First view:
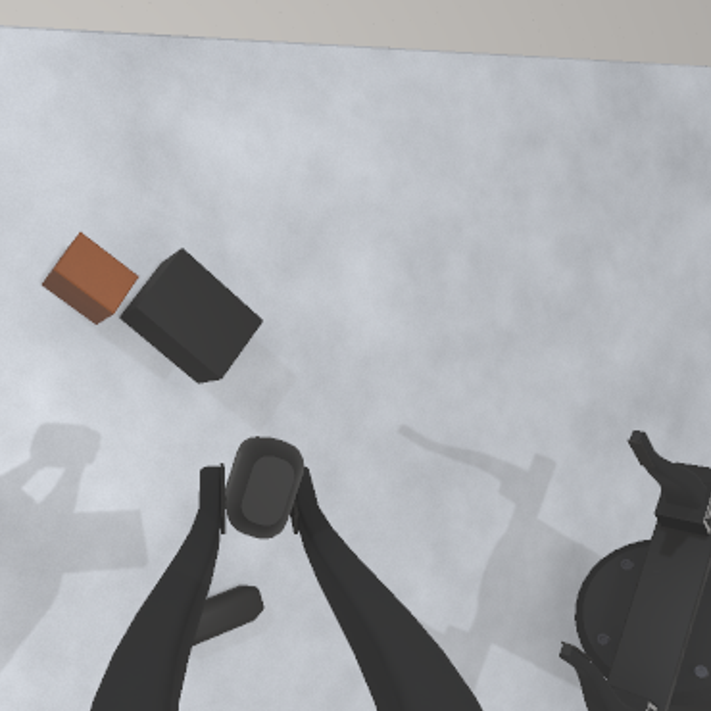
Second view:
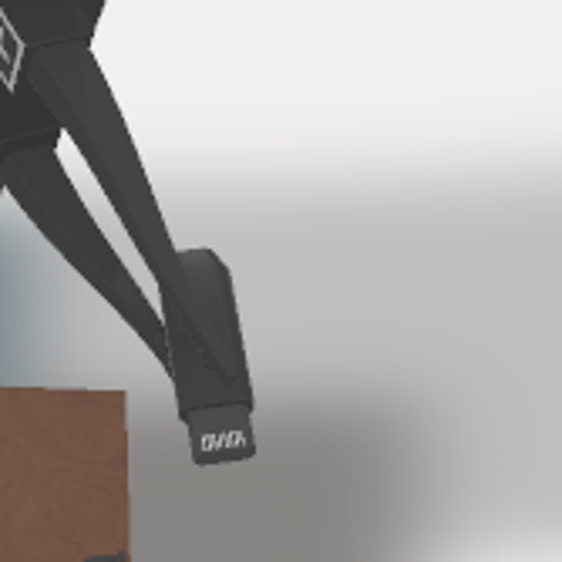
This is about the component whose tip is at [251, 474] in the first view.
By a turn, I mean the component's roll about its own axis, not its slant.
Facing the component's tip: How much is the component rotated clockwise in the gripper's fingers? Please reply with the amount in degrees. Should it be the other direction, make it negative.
-18
